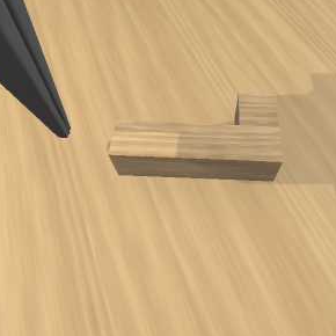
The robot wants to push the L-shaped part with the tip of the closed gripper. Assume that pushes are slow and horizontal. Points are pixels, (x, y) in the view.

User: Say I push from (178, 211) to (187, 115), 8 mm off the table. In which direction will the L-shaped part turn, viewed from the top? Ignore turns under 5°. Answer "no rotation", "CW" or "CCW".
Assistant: CW

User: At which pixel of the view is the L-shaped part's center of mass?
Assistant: (209, 144)

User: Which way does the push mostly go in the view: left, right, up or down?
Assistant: up
